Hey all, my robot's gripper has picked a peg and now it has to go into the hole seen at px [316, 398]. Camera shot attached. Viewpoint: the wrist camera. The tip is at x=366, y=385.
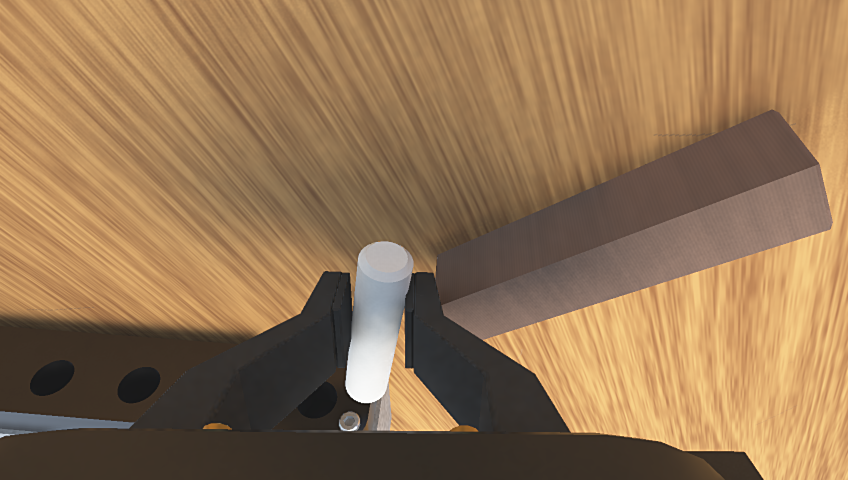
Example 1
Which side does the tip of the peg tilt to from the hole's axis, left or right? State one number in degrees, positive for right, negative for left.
-9
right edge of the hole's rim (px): x=336, y=393
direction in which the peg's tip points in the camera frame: [-0.16, 0.71, 0.69]

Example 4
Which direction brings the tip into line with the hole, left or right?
left

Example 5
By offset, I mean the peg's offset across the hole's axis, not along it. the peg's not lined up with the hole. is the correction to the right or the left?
to the left

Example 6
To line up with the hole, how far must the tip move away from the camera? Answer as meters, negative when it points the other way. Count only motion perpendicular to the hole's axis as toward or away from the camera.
+0.0090

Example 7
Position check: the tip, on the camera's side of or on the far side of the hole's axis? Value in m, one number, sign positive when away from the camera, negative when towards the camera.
-0.0090
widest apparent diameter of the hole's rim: 43 px
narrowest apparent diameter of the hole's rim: 36 px
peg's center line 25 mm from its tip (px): x=373, y=339
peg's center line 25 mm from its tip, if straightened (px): x=359, y=340
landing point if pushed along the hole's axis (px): x=369, y=409
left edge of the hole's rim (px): x=296, y=405
